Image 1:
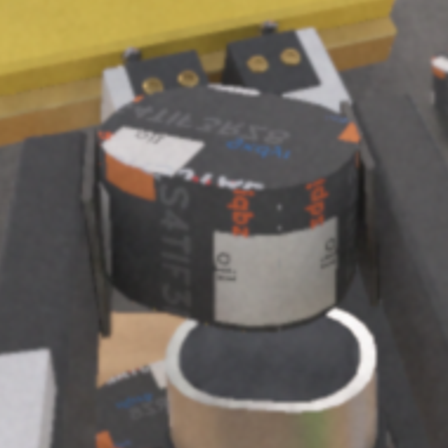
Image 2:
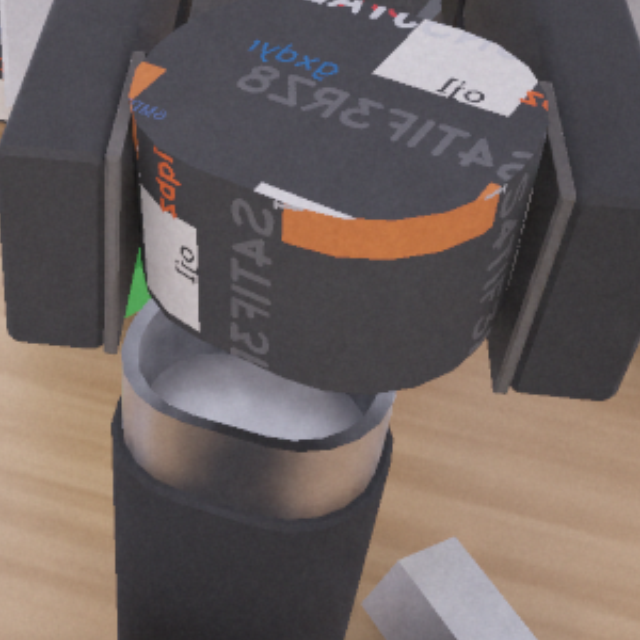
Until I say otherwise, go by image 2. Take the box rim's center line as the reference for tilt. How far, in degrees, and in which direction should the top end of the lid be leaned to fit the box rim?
3° to the right

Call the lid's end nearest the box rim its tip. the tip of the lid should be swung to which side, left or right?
left

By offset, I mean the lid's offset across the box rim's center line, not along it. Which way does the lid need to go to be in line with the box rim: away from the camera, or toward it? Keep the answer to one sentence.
It needs to go away from the camera.

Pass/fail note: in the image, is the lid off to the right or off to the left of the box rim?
Off to the right

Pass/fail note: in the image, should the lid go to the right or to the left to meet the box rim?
To the left

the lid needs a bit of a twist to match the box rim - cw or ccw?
ccw

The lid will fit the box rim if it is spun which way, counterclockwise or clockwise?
counterclockwise

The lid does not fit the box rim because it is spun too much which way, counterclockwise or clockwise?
clockwise

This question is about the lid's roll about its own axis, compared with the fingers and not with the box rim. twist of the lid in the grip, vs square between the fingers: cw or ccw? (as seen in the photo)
cw
